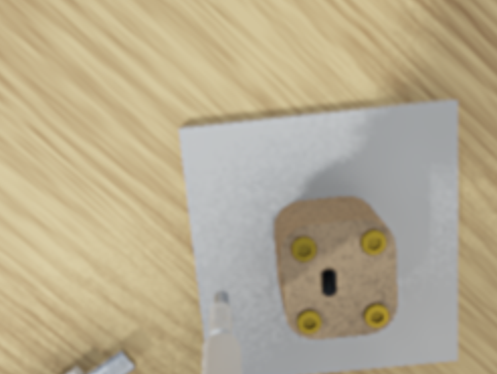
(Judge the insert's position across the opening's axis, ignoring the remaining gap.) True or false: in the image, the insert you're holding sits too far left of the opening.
True
